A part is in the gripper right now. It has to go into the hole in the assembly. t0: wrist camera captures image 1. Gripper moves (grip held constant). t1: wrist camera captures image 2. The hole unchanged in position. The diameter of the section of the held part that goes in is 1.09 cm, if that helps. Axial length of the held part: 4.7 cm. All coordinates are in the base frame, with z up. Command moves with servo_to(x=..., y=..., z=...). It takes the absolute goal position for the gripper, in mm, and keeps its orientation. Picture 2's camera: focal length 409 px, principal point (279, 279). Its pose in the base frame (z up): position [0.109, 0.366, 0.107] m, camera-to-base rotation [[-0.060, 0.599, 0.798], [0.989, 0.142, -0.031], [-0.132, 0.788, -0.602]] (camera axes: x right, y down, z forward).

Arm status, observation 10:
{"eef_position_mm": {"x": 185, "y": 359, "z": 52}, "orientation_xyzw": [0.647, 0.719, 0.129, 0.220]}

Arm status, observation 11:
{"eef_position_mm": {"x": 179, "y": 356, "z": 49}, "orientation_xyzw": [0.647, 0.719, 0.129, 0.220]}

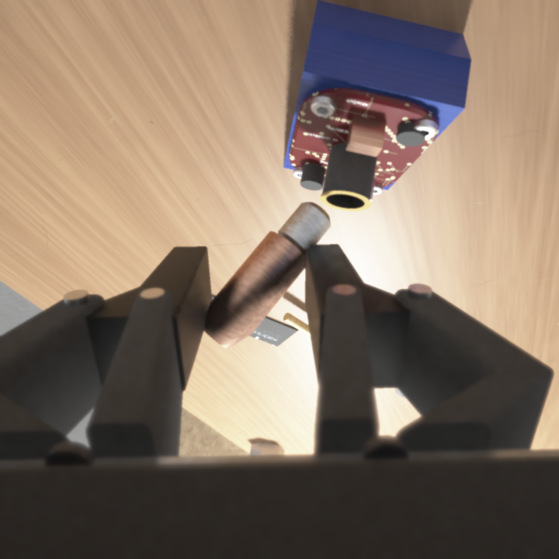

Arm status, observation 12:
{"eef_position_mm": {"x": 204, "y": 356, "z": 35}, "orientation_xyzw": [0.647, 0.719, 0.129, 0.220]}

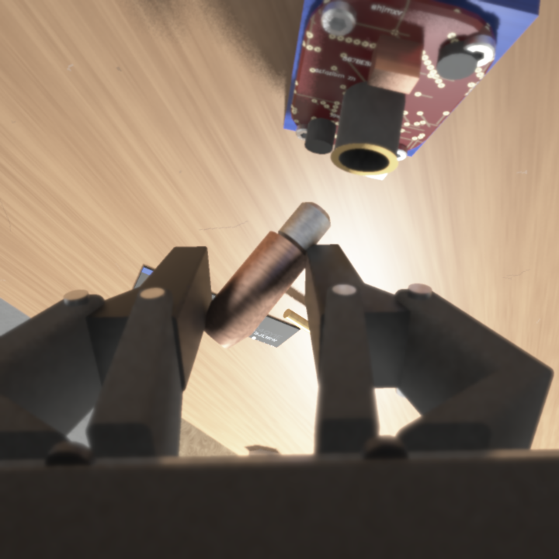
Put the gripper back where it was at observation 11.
servo_to(x=179, y=356, z=49)
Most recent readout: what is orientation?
[0.647, 0.719, 0.129, 0.220]
